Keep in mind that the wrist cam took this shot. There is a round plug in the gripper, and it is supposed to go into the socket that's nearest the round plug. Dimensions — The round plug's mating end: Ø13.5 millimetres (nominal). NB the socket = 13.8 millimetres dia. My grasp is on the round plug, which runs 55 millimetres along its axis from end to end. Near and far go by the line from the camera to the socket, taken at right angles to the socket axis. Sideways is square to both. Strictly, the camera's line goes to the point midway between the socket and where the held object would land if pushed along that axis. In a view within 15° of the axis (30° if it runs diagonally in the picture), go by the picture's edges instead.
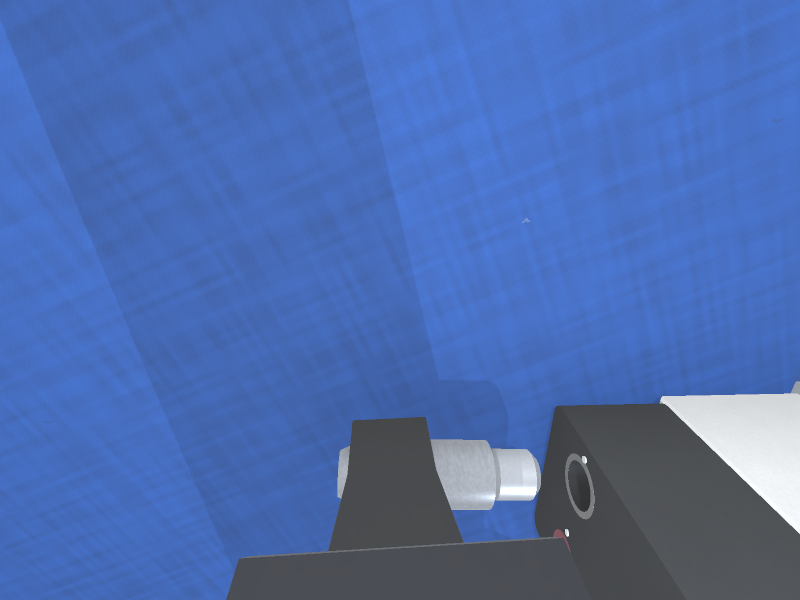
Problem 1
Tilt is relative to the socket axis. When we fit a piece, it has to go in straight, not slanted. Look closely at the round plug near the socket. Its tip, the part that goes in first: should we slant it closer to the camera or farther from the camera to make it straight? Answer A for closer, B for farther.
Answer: A

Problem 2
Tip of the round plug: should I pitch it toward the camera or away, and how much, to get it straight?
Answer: Toward, 2°

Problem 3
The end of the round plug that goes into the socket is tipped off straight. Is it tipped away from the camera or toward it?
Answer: away

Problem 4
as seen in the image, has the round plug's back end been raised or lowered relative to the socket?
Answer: it's been raised.

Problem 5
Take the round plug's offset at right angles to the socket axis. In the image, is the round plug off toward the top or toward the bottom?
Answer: Top

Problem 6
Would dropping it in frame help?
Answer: Yes

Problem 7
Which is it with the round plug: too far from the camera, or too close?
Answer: Too close to the camera, 3.4 mm.

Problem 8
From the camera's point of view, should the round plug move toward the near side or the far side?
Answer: Toward the far side.

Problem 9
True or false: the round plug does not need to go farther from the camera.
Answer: False
